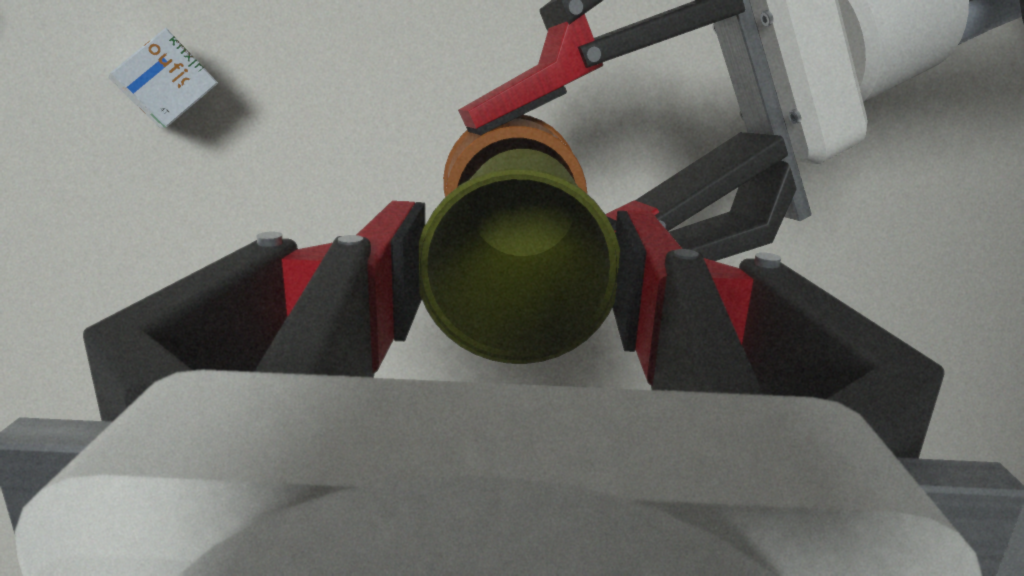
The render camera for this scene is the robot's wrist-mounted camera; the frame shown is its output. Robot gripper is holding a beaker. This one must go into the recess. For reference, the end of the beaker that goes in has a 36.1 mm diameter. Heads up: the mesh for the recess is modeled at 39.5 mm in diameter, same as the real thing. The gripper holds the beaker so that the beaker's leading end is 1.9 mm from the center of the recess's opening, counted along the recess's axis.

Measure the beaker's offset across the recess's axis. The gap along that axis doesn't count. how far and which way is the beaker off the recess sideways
1.6 mm right
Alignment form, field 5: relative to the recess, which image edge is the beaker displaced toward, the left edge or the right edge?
Right edge
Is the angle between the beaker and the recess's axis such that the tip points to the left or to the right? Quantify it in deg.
6° right
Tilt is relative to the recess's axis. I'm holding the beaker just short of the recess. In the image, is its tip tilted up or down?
Up
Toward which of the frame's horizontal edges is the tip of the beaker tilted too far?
Toward the top edge
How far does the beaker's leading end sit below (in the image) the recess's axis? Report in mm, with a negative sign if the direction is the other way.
1.5
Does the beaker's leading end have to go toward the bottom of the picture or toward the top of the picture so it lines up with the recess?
up
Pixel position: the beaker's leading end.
(522, 205)
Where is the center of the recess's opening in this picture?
(517, 199)
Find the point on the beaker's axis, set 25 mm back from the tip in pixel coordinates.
(521, 226)
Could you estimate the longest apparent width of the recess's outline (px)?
121
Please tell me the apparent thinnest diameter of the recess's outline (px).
118
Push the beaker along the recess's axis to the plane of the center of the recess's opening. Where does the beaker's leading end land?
(522, 203)
